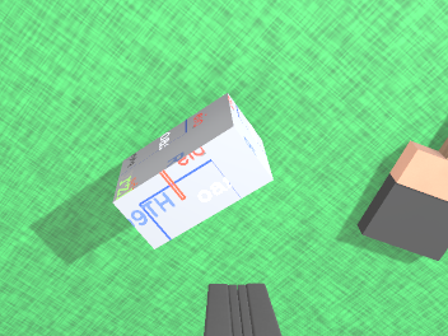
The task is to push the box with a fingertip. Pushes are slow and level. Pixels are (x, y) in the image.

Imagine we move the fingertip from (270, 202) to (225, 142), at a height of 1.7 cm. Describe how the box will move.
It slides, and turns counterclockwise by about 30° (seen from above).

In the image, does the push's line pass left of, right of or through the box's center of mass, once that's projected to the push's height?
Right of it
